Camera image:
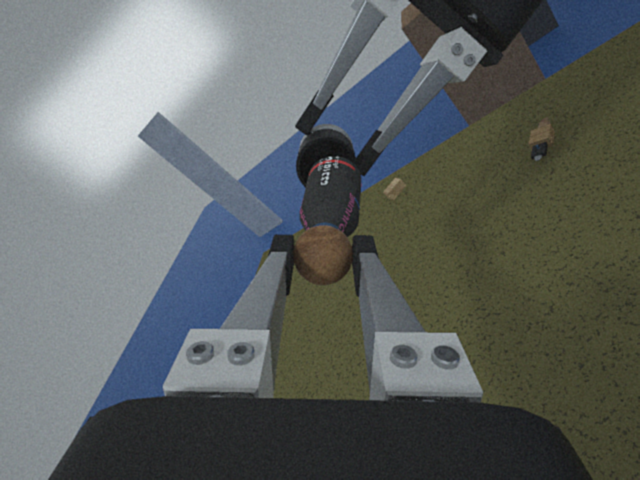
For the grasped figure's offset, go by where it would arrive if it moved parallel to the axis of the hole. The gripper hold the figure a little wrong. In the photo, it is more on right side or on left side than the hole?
Right side
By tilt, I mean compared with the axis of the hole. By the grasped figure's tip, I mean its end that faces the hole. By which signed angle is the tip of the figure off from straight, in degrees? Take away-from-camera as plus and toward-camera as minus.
-14°
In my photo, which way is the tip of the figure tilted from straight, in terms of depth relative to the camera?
Toward the camera
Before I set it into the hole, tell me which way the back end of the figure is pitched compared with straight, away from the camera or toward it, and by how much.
Away from the camera by 14°
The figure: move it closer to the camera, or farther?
Closer
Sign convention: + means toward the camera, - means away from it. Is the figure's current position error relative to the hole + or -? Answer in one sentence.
The error is -.
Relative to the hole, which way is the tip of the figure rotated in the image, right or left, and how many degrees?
Right, 7 degrees
